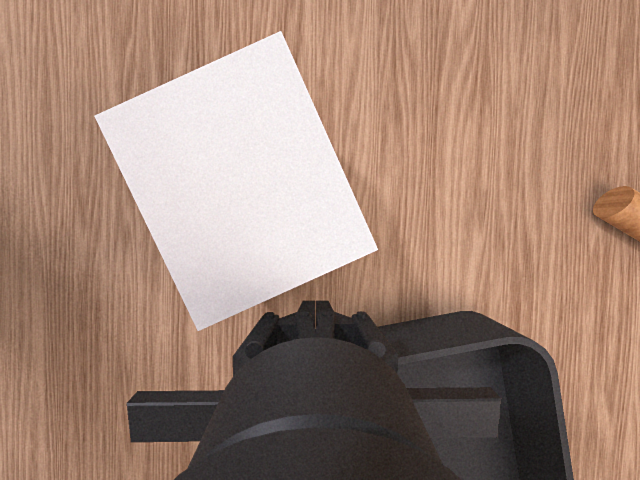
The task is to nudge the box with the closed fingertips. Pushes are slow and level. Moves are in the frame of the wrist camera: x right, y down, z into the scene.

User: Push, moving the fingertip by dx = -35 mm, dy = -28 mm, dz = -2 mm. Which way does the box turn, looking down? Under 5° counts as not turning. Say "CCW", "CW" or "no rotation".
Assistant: CW

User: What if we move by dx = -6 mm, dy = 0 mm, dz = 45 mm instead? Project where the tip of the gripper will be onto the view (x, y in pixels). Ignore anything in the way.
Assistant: (307, 301)
